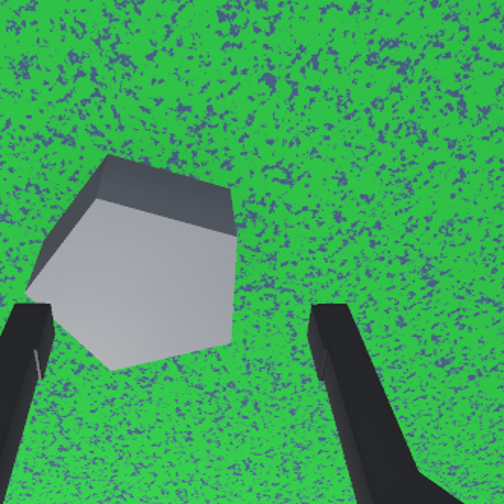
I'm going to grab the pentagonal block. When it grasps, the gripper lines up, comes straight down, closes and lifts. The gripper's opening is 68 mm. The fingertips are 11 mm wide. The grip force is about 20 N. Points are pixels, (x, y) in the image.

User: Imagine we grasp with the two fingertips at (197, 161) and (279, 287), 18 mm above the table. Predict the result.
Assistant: It slips out as the fingers close.
